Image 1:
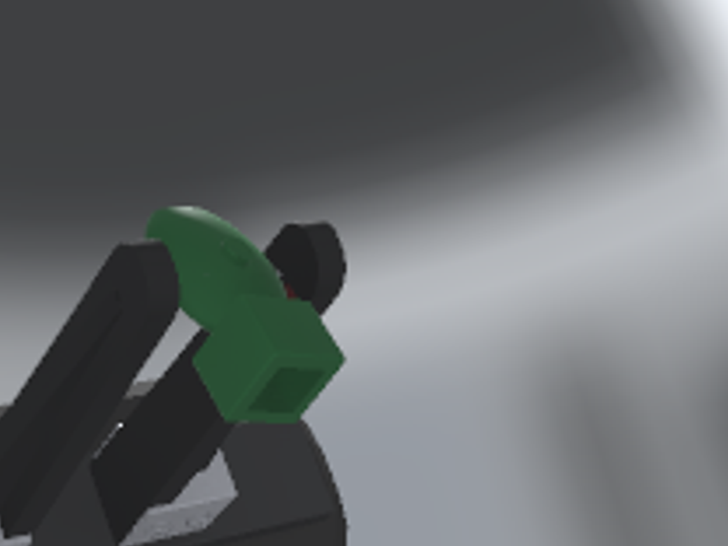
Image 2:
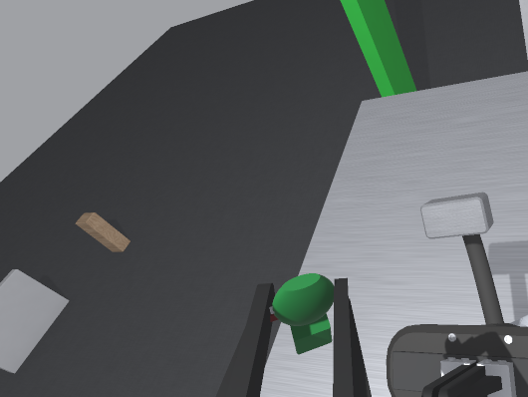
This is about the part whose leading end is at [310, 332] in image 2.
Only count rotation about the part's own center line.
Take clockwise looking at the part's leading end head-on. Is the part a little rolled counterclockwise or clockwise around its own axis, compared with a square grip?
clockwise

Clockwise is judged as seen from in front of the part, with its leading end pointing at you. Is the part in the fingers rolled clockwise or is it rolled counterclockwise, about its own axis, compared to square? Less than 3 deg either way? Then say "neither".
clockwise

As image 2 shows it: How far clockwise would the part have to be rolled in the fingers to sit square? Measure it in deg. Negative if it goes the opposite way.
16.7

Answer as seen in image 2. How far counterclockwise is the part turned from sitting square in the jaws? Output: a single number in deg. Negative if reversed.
16.7
